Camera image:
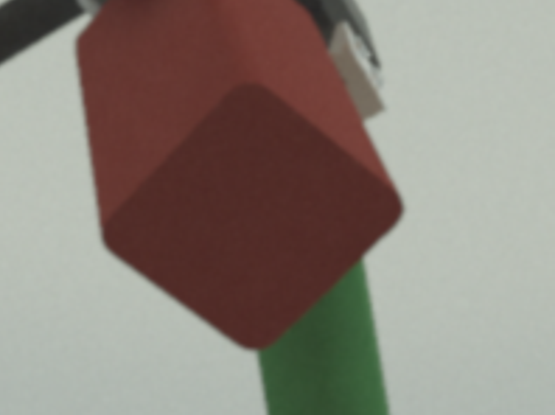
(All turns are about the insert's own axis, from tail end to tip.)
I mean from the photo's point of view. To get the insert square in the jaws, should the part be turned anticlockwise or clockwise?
clockwise
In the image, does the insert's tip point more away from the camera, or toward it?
toward
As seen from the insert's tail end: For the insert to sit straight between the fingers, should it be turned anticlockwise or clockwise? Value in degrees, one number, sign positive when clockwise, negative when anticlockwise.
-18
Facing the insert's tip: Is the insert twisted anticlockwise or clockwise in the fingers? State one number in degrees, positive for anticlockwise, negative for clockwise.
+18
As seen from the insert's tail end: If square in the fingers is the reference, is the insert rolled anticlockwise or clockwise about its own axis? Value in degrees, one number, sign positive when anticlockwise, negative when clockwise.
-18
